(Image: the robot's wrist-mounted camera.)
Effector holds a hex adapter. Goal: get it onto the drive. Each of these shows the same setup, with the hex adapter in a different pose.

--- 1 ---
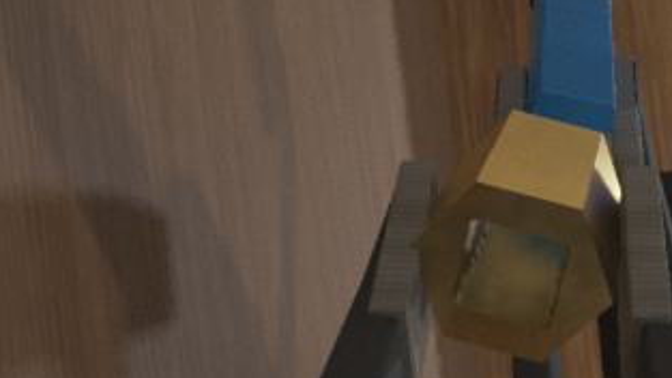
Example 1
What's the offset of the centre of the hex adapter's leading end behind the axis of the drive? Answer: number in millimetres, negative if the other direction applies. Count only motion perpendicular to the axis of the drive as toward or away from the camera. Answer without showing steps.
0.9
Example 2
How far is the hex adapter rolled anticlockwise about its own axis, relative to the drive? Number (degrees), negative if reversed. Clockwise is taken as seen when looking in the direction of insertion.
1

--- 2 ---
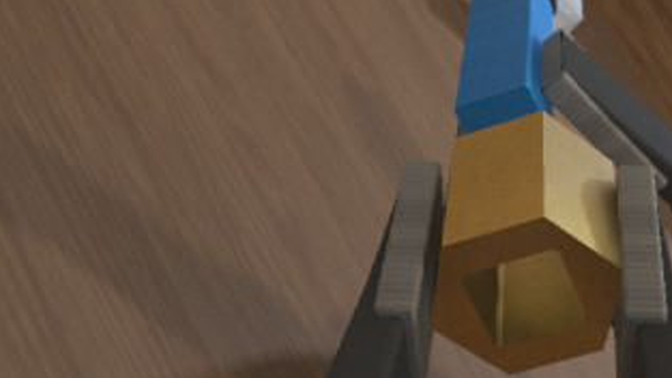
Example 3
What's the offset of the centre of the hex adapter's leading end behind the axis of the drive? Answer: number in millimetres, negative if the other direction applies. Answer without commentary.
0.2
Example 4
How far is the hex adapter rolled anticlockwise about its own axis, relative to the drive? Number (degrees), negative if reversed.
0

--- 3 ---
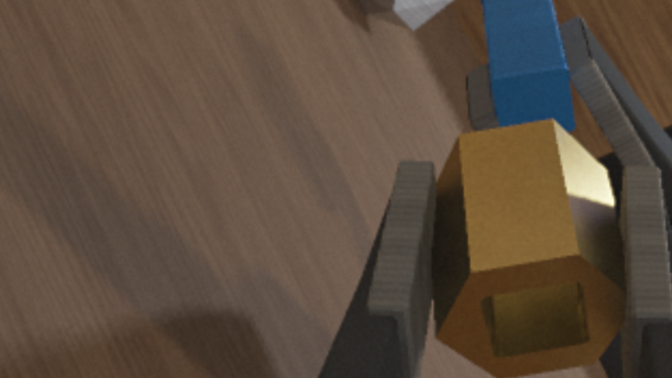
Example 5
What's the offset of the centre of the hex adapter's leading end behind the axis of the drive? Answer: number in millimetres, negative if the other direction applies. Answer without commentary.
-1.2
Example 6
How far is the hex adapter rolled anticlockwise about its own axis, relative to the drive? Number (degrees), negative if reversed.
0

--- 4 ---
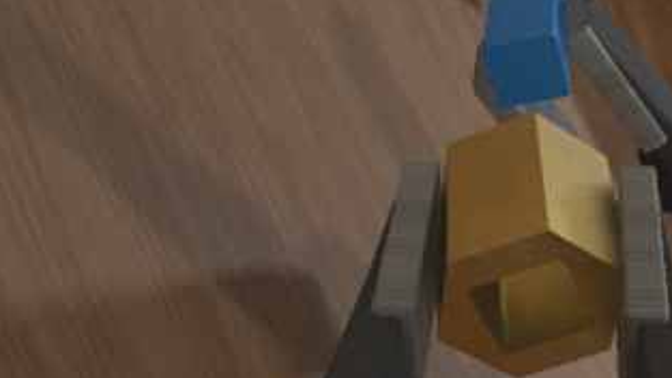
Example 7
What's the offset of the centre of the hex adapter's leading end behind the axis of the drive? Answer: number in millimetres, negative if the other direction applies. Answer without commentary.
1.8
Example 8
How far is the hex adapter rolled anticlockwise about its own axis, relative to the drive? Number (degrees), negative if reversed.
8
